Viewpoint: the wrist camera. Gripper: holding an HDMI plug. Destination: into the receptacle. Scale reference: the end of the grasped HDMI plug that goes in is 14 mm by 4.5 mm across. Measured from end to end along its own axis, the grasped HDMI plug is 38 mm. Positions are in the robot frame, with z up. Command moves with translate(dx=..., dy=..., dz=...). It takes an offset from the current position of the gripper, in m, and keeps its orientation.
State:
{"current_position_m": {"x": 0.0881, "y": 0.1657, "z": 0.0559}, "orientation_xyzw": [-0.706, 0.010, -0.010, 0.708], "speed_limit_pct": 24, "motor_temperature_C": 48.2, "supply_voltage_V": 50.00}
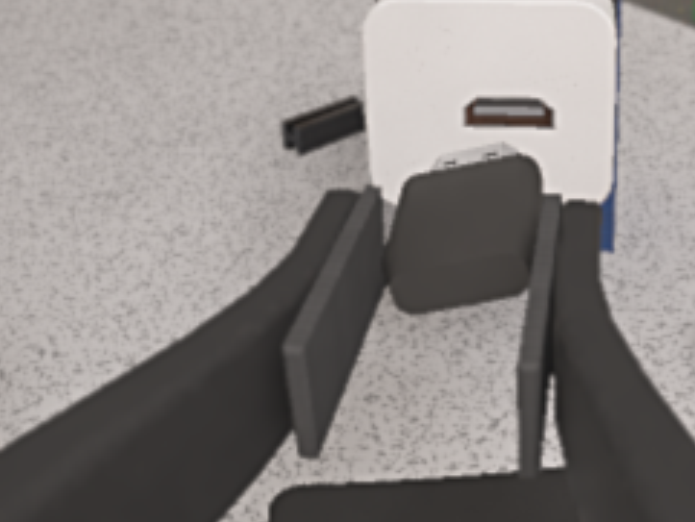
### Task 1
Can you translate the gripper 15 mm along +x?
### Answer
translate(dx=0.0150, dy=0.0000, dz=0.0000)
